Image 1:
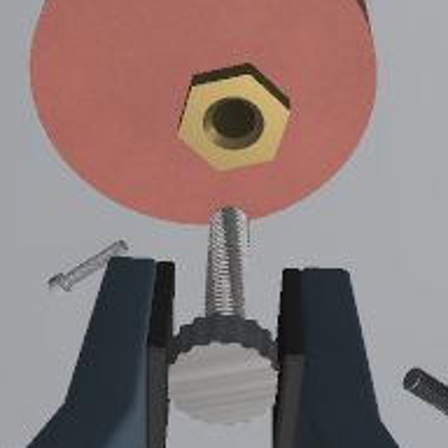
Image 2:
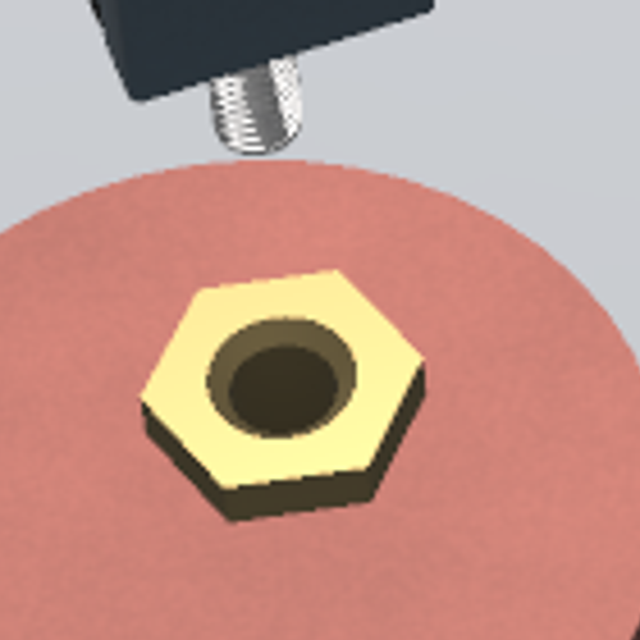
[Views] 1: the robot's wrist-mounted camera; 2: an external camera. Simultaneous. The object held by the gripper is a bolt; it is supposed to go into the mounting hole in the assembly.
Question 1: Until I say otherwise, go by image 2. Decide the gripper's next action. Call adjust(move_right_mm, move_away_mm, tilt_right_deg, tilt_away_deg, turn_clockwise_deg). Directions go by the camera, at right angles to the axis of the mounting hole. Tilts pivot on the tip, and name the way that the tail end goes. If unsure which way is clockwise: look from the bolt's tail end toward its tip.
adjust(-0.5, -0.2, 0, 0, 0)
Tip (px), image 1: (229, 222)
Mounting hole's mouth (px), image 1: (233, 123)
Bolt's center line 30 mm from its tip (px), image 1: (223, 358)
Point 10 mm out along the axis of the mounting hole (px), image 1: (232, 154)
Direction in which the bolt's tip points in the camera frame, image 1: [0.04, -0.54, 0.84]
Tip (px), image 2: (258, 122)
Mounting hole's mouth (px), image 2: (282, 377)
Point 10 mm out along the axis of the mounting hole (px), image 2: (271, 290)
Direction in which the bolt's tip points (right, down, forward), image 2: [-0.01, 0.65, 0.76]
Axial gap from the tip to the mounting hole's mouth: 28.0 mm
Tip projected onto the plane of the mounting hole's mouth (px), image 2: (289, 373)
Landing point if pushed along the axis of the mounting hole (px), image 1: (233, 126)
